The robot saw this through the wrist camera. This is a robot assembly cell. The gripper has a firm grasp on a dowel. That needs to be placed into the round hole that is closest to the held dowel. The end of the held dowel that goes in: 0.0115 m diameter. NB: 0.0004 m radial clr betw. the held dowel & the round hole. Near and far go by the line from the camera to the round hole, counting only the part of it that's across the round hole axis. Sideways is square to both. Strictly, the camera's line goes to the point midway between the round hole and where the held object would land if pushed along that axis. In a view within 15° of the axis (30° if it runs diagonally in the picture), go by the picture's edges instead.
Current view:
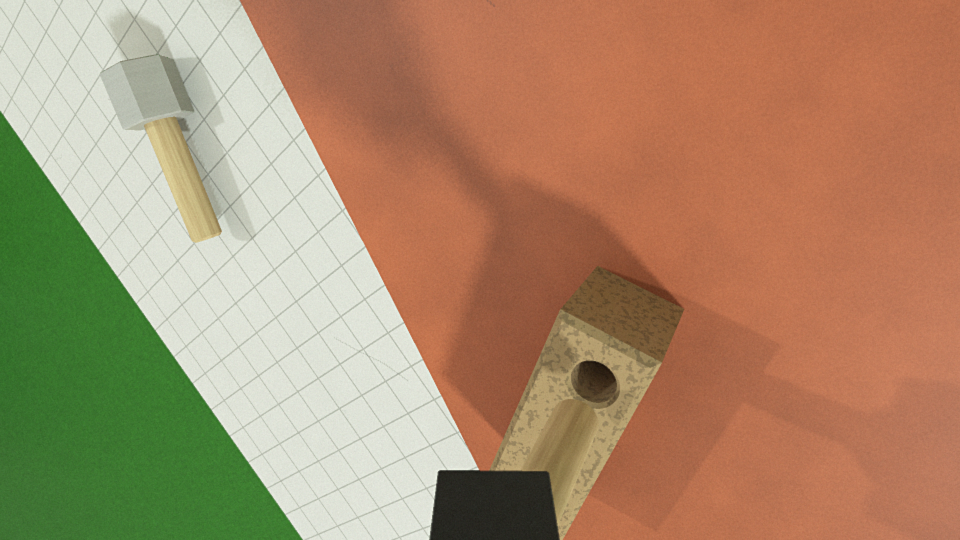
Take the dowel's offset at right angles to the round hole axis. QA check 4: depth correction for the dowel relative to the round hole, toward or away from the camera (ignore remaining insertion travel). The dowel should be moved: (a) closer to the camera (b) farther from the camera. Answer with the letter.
a

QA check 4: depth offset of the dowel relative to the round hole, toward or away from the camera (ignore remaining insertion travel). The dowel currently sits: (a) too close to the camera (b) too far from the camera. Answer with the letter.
b

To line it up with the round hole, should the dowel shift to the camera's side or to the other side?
the camera's side

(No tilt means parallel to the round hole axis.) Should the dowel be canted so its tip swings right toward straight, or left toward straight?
Right
